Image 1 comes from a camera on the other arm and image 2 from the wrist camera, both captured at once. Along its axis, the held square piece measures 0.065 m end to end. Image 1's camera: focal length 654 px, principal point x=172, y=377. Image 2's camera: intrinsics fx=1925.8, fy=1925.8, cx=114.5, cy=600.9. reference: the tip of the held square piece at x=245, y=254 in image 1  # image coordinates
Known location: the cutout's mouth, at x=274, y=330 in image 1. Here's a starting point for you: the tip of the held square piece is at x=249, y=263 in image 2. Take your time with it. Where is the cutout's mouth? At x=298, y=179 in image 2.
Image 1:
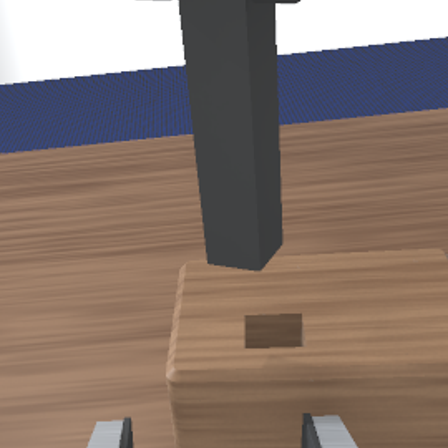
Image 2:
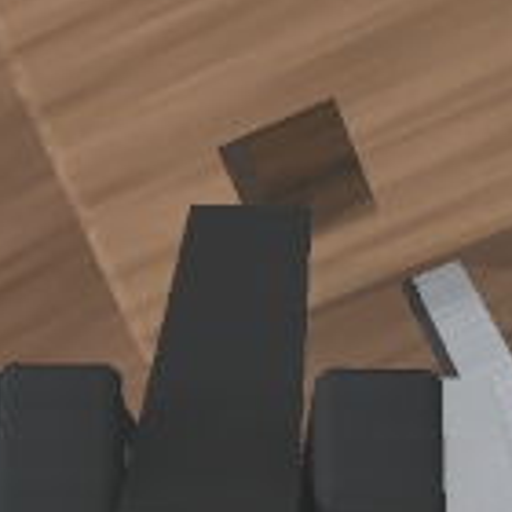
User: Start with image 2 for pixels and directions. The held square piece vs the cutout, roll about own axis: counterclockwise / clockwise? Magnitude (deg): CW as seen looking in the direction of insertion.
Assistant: clockwise, 24.8°
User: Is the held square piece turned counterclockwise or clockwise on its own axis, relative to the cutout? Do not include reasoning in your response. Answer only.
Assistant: clockwise
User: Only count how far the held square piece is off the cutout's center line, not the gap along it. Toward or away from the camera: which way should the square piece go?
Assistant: Toward the camera
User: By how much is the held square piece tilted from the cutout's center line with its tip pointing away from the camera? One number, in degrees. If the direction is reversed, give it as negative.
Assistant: -0.7
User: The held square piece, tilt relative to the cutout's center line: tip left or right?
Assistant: right
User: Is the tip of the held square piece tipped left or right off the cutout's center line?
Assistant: right
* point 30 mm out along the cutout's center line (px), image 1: x=274, y=185
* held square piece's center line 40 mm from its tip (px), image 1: x=228, y=9
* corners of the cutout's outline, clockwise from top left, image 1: x=244, y=315, x=302, y=313, x=306, y=346, x=244, y=348
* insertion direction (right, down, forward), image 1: [0.10, 0.78, 0.62]
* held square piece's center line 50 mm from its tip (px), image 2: x=217, y=503
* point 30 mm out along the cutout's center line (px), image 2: x=304, y=276
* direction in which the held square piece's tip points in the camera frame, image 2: [0.10, -0.46, 0.88]
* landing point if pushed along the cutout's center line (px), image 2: x=250, y=208
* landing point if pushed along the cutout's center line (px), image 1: x=247, y=333
